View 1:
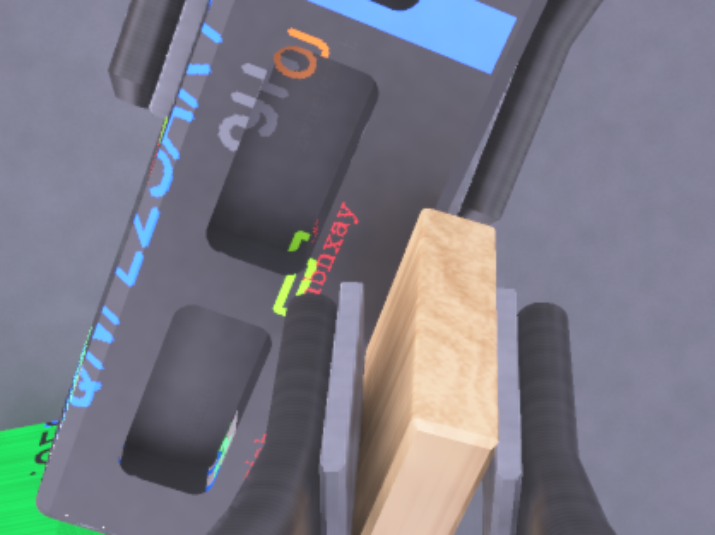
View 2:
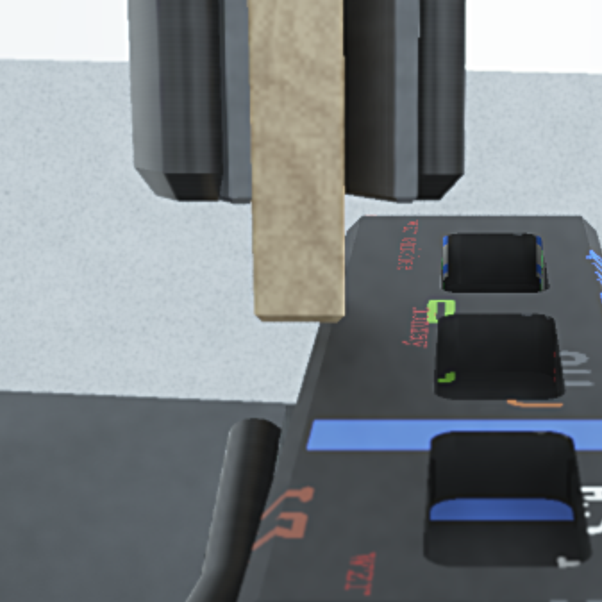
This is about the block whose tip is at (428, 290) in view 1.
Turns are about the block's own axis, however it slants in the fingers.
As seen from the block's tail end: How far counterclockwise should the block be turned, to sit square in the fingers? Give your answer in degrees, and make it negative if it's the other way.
17
